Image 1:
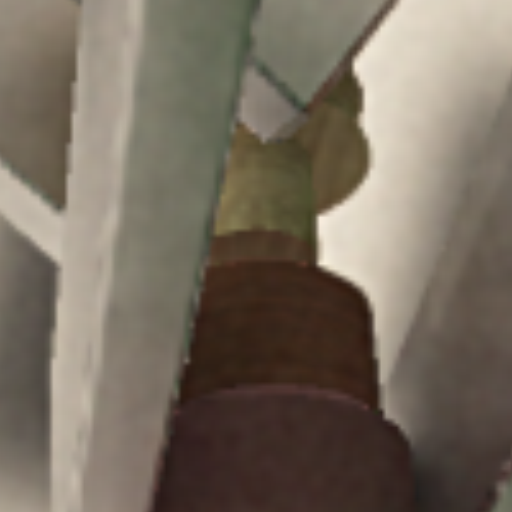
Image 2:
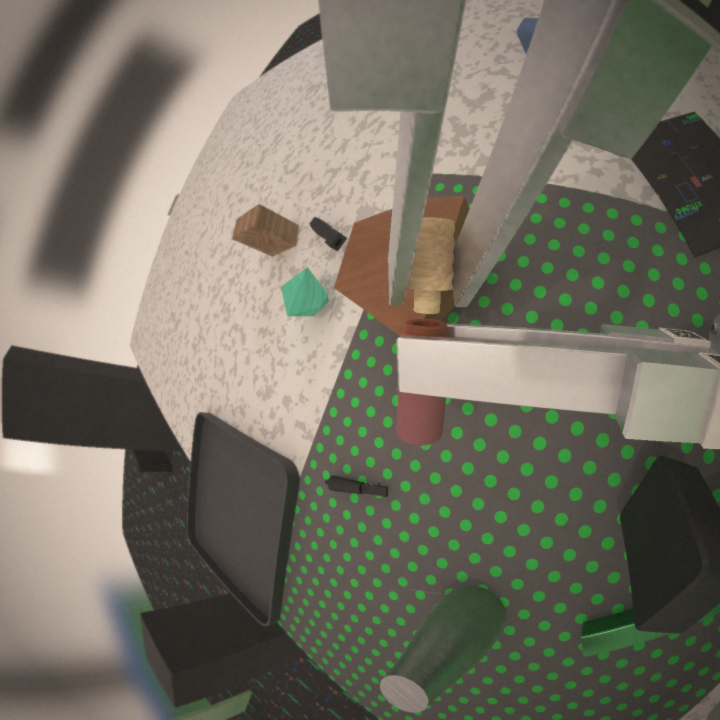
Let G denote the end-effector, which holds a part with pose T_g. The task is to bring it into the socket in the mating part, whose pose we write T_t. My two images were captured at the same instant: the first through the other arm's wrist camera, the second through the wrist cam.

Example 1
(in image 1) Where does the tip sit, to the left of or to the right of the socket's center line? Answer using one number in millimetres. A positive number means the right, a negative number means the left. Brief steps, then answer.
Tip at (254, 263), socket at (259, 314)
Gap along the axis ≈ 3.9 mm
Pushed straight in, it lands at (258, 313)
Its miss has a component of 1.4 px to the left
Scale that way ≈ 15.62 px/mm
Offset = 1.4 / 15.62 = 0.1 mm
Answer: -0.1

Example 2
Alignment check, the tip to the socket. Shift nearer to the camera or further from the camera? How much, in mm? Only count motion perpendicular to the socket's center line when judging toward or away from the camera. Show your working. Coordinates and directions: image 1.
Image 1: tip at (254, 263), socket at (259, 314)
Image 2: tip at (426, 311), socket at (426, 322)
Let g be the gap along the axis, d the offset away from image 1's camera, and s the offset to the right in image 1
s ≈ -0.1 mm
In image 1 it looks 3.4 mm out along the axis: 0.86 g - 0.5 d = 3.4
In image 2 it looks 0.0 mm across the axis (right is positive): -0.89 d + 0.46 s = 0.0
Solving: g = 3.9 mm, d = -0.1 mm
Answer: 0.1 mm further

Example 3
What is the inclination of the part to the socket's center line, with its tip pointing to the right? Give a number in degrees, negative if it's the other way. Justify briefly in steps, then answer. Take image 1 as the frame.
Tip at (254, 263)
10 mm back along its center line: (243, 141)
If it were straight, that would be at (243, 141)
The difference has a component of 0.2 px to the right
At about 14.82 px/mm, that's 0.2 / 14.82 = 0.0 mm
Its rear end leans asin(0.0 / 10) = 0° that way
Answer: 0
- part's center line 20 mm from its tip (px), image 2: (428, 251)
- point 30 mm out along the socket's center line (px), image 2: (428, 232)
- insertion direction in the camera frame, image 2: [0.00, 0.94, 0.33]
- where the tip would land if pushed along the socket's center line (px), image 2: (426, 323)
